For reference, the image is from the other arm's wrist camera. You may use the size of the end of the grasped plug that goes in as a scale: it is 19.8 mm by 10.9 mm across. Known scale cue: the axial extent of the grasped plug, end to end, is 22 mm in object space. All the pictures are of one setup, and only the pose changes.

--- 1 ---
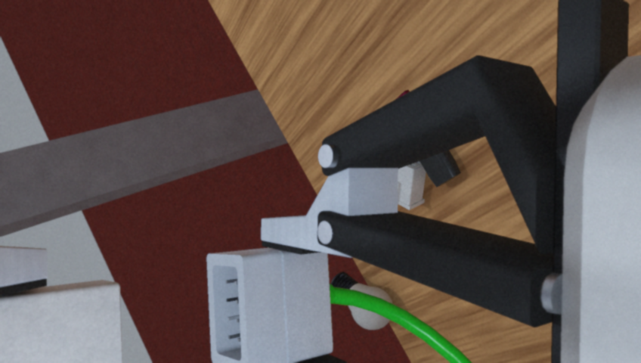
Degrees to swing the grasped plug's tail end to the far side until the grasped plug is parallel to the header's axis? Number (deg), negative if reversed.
0

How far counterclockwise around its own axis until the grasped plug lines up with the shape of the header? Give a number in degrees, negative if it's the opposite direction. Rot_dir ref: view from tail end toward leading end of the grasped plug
0

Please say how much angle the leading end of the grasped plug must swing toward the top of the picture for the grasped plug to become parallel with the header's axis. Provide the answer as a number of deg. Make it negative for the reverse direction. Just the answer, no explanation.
0

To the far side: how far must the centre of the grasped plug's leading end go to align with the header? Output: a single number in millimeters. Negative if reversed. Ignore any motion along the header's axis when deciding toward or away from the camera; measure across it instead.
0.0

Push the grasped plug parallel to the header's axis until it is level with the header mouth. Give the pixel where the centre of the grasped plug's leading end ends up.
[226, 311]

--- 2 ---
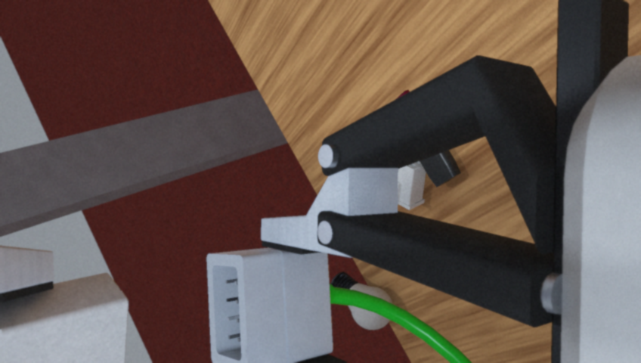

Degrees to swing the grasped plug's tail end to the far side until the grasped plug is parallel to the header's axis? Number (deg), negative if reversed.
0

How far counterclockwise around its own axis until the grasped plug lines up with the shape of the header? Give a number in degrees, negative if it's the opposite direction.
27

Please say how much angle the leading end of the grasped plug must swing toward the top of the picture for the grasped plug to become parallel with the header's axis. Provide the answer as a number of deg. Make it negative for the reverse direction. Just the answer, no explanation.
-6

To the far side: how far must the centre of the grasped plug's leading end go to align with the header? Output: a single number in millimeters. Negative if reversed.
2.8

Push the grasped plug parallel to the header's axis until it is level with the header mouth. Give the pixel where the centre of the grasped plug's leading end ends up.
[232, 307]

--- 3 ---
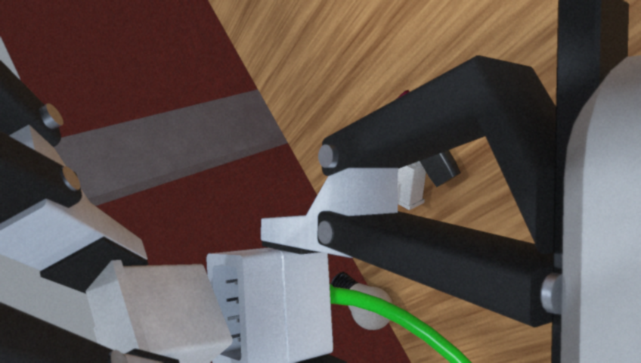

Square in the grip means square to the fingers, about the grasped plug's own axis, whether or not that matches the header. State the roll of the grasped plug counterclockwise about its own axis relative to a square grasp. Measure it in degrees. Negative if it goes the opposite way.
0

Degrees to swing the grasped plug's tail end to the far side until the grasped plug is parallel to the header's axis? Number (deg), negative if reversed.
13

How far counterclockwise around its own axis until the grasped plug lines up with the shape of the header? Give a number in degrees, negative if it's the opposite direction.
-34

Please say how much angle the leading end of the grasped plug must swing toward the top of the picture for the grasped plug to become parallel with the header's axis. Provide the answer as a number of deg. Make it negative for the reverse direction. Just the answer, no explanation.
3

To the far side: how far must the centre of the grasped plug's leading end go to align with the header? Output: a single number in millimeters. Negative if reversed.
-2.2

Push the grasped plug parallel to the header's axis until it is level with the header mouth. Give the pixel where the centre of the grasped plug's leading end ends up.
[221, 310]

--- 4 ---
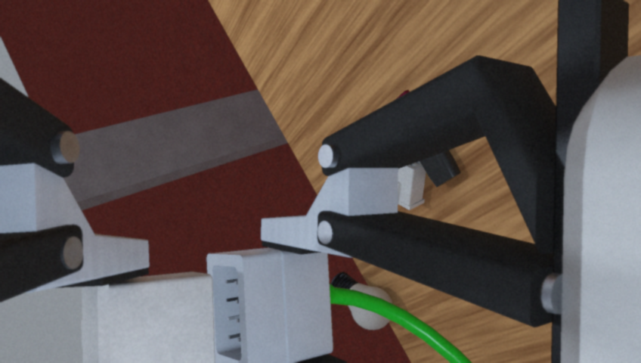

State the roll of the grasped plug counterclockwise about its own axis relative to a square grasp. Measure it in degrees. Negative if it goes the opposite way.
0

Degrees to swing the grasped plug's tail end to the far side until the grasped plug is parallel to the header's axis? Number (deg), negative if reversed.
-2

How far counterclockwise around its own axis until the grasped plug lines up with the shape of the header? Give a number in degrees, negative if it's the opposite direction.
0

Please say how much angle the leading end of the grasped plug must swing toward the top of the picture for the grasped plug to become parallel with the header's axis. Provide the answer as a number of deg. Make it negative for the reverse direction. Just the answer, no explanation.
2

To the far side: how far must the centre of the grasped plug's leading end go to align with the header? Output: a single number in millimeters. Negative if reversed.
4.9

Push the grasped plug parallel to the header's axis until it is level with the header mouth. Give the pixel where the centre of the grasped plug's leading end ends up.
[237, 314]

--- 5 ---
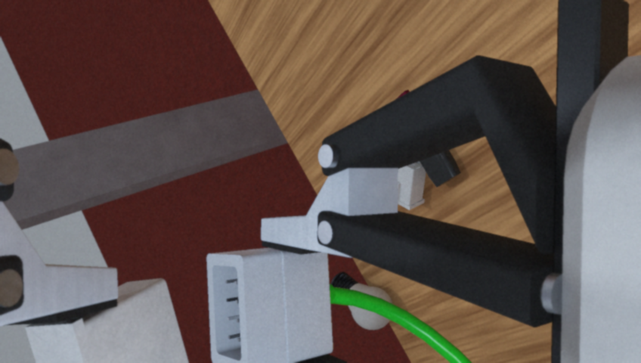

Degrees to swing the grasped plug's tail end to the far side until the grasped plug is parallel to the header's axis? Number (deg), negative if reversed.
23

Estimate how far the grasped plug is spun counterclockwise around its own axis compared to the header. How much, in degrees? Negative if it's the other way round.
2

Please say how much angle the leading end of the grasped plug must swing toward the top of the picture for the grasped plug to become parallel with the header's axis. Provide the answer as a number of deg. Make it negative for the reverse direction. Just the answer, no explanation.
-18

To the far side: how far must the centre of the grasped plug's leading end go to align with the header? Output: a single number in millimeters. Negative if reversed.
3.9

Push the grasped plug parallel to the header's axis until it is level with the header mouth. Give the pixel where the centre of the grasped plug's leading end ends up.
[235, 312]

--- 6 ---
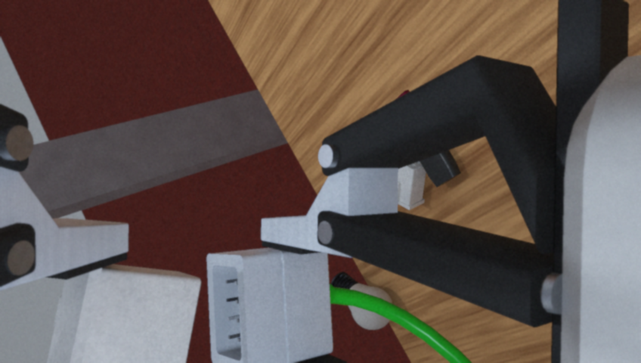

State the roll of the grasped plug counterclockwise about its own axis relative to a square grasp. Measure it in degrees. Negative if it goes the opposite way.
4

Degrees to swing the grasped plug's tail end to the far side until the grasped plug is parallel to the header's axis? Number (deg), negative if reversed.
6

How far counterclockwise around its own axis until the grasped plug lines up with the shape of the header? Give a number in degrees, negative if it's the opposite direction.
5

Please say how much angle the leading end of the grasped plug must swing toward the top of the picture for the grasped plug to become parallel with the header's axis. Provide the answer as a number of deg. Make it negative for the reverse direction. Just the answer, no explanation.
11

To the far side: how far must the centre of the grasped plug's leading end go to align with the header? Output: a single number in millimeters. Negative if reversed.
3.9

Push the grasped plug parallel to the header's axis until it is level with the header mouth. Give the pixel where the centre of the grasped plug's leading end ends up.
[235, 313]

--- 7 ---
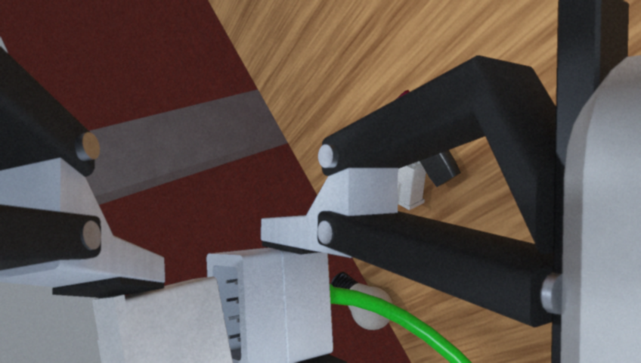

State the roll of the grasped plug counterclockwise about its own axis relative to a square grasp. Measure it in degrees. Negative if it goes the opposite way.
-5

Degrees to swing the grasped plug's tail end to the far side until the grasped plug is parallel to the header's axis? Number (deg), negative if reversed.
3

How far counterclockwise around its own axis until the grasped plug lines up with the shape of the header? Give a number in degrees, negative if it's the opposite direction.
-6

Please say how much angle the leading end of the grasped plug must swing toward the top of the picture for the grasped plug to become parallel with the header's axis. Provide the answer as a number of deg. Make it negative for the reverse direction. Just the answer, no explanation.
-6

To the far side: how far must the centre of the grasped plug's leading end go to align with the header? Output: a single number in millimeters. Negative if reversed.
0.4

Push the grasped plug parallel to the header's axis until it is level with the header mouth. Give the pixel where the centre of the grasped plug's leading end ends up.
[228, 319]

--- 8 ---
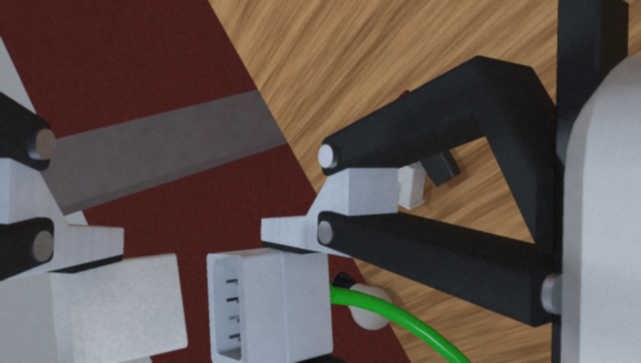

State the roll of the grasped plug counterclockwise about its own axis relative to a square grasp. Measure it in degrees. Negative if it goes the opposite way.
15

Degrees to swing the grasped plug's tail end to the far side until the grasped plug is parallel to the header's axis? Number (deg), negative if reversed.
0

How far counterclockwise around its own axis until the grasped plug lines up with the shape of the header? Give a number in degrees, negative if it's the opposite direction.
-10

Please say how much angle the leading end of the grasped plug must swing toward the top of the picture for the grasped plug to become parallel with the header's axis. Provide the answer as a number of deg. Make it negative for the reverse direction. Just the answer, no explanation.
-1

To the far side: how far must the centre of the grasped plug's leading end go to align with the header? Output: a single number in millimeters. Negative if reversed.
-3.0

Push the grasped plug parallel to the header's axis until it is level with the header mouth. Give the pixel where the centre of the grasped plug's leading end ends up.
[217, 294]
